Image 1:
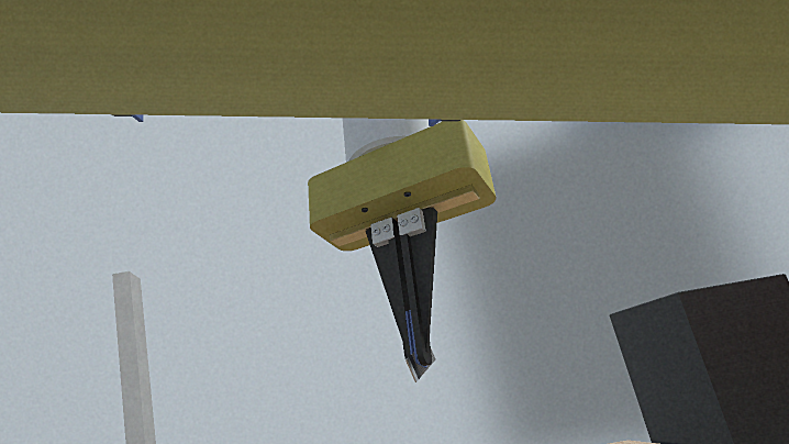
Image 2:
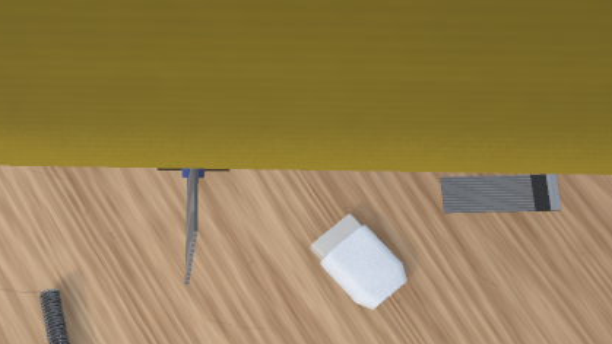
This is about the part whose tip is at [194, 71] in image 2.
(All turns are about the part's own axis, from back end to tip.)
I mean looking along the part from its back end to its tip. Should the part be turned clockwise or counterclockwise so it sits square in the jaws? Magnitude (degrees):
5.2° counterclockwise
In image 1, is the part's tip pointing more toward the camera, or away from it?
toward
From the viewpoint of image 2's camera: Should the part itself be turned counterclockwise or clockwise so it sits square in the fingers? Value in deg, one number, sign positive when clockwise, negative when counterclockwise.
-5.2
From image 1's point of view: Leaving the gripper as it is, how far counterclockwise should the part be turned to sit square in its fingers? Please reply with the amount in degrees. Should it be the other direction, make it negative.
-5.2
